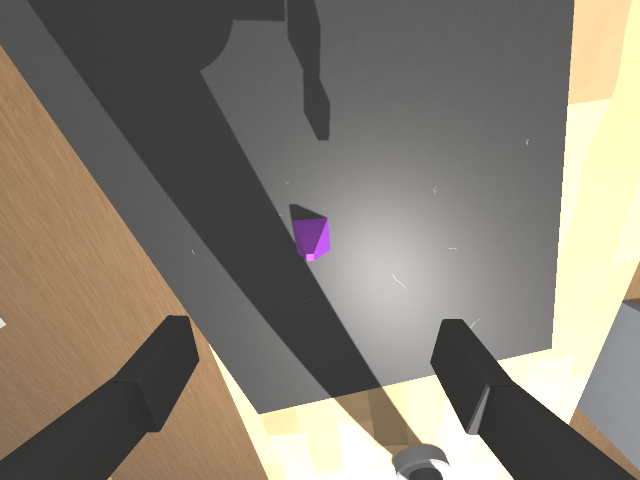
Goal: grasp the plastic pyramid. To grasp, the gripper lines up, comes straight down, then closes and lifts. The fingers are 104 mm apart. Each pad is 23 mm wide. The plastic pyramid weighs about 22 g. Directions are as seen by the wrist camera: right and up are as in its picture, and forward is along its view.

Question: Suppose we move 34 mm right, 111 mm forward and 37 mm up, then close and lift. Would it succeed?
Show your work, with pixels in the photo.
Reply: Open fingertips: (298, 246) and (411, 248)
Their height above the table: 28 mm
Way in: clear.
The fingers overlap it by 21 mm from their tips.
Width at the pads: 17 mm
Once gripped, the pads press on it about 15° from head-on.
Weight: about 22 g
Center of mass: (311, 241), 0 mm horizontally from the middle of where it's gripped
The pads can hold that.
Answer: Yes

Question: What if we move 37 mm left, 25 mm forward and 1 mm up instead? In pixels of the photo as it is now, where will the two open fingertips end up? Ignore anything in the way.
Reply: (151, 316) and (344, 319)

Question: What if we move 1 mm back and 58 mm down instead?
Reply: (194, 473) and (435, 475)

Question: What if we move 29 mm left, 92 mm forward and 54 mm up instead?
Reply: (220, 226) and (345, 228)

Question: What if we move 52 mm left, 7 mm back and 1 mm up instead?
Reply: (57, 344) and (316, 347)

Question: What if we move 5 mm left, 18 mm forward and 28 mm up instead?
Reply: (205, 269) and (408, 272)

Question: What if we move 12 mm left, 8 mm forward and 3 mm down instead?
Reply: (177, 339) and (400, 341)

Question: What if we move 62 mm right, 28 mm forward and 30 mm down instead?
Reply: (334, 372) and (520, 374)
